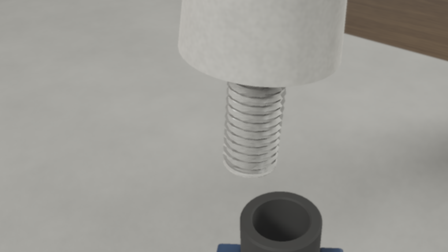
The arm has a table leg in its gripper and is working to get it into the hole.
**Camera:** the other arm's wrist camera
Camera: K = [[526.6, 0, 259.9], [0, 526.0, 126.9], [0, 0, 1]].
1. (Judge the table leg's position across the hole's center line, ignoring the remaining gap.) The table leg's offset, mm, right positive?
-5.9 mm

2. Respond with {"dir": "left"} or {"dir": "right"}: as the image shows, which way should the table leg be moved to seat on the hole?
{"dir": "right"}

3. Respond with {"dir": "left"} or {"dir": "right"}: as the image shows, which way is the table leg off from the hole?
{"dir": "left"}

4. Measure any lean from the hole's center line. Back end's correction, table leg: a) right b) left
b

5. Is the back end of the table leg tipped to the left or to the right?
right

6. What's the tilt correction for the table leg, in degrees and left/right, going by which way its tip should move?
5° right

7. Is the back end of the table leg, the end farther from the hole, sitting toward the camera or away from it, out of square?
Away from it

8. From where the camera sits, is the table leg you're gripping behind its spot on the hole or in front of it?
Behind

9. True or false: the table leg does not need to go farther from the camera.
True

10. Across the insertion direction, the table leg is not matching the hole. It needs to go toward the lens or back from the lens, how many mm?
Toward the lens, 2.8 mm.
